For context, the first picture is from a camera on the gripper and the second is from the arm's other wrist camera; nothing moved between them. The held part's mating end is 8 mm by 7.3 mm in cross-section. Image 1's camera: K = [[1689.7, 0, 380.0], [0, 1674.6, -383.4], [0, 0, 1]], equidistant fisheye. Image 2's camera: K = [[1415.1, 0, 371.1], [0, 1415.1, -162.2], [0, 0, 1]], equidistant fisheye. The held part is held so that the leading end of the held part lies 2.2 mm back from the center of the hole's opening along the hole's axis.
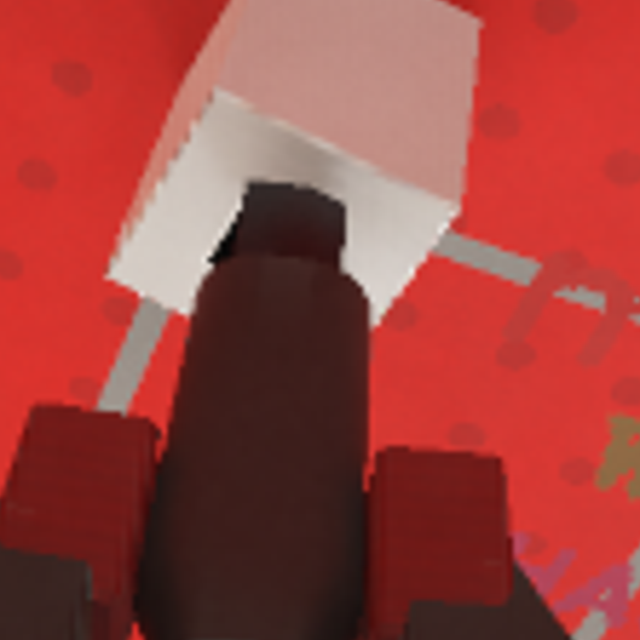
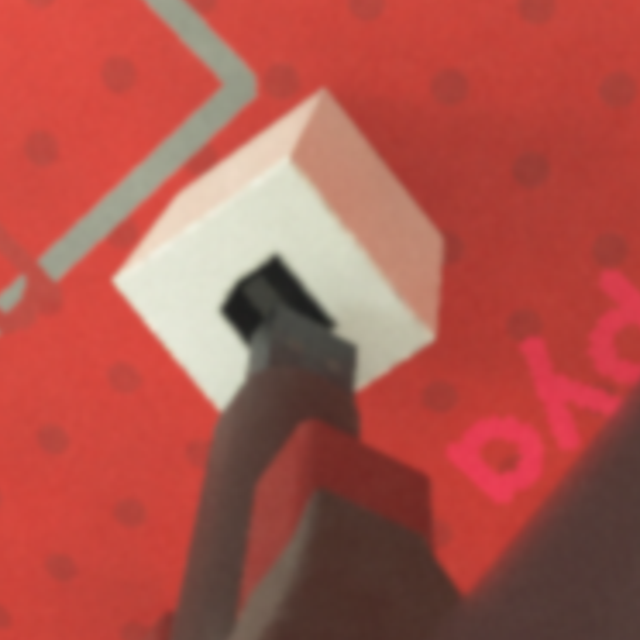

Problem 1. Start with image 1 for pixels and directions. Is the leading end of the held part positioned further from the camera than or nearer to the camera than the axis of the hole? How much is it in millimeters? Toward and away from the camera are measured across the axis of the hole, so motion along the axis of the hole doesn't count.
4 mm nearer
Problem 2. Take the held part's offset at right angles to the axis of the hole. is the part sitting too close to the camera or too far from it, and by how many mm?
too close to the camera, 4 mm
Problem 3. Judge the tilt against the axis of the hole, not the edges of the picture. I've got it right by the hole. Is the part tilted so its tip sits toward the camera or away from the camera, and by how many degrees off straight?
Tip away from the camera, 7°
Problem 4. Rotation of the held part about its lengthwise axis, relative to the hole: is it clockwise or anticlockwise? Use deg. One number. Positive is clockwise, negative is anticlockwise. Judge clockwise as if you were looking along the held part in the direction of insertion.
-21
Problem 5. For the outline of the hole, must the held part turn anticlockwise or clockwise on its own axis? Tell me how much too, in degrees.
21° clockwise
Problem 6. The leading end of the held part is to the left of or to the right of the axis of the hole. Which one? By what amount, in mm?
1 mm right
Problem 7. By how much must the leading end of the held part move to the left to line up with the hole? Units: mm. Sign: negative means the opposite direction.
1
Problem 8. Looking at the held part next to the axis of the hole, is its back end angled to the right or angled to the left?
right
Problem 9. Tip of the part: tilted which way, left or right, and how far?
4° to the left
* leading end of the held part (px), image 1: (292, 230)
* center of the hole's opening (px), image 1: (275, 247)
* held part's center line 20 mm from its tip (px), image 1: (273, 385)
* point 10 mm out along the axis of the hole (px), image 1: (252, 329)
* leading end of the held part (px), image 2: (296, 353)
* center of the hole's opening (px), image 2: (272, 312)
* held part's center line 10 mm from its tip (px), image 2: (288, 414)
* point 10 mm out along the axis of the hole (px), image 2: (254, 354)
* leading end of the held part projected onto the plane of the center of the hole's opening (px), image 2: (299, 344)
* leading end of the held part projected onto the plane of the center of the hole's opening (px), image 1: (296, 213)
